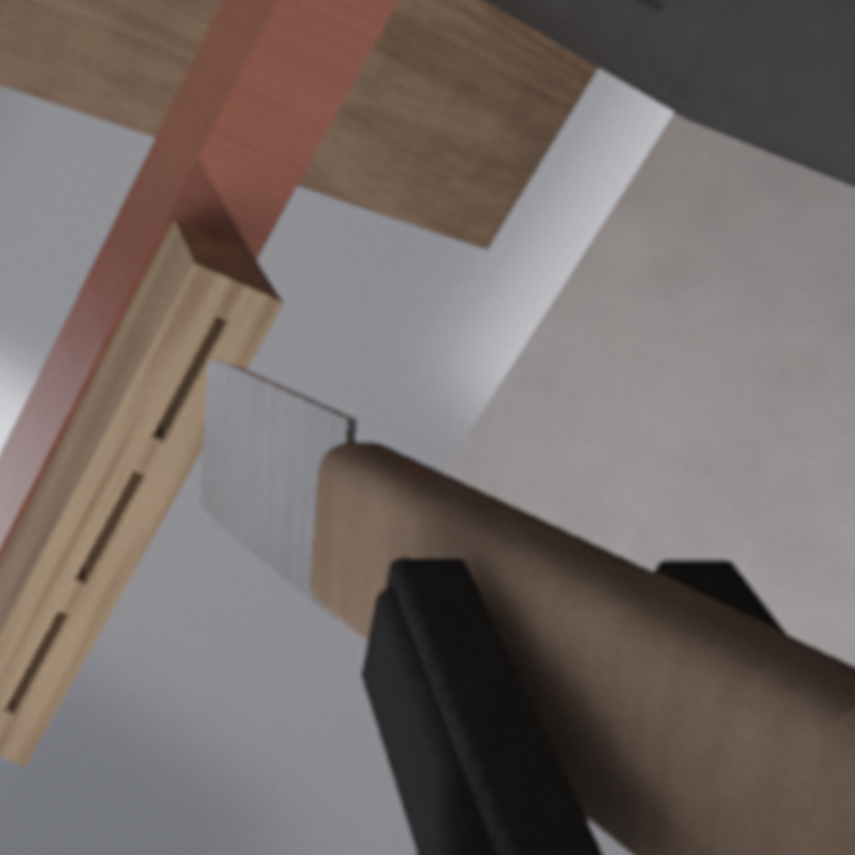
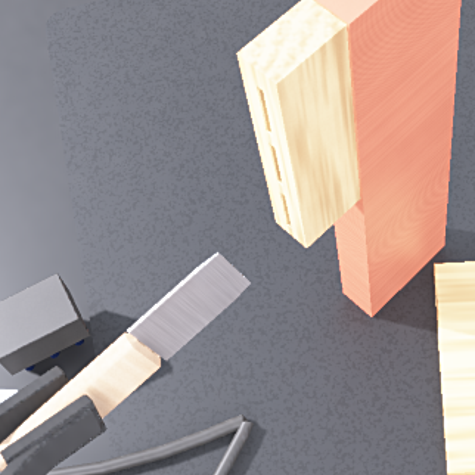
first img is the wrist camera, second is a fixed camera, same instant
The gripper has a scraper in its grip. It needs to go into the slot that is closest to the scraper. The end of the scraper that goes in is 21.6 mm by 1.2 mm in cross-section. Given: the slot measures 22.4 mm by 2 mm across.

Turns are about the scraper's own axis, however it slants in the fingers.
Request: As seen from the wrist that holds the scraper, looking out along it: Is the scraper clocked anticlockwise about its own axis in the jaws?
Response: no

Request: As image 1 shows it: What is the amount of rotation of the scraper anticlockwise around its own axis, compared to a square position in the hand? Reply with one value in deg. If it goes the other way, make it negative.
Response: -2

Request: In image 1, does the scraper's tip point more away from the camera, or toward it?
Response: away
